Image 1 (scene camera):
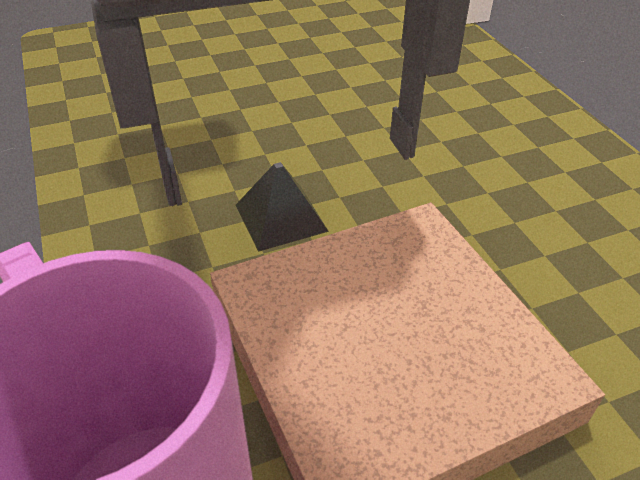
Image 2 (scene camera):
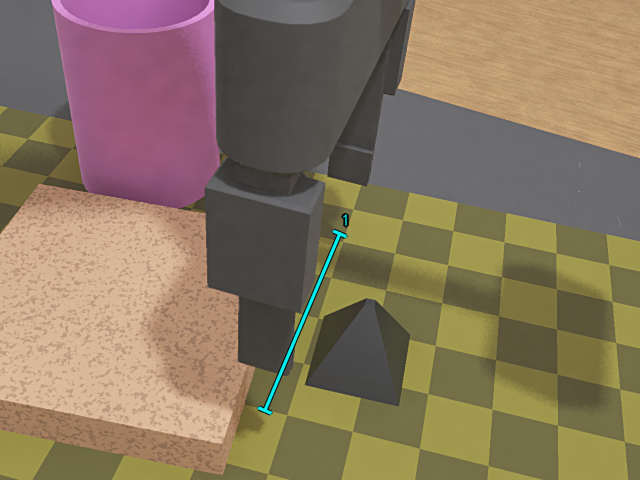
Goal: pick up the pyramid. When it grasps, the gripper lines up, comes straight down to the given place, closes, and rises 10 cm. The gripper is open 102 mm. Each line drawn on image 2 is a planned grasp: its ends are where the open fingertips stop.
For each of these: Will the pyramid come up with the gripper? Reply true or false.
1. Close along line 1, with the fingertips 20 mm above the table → false
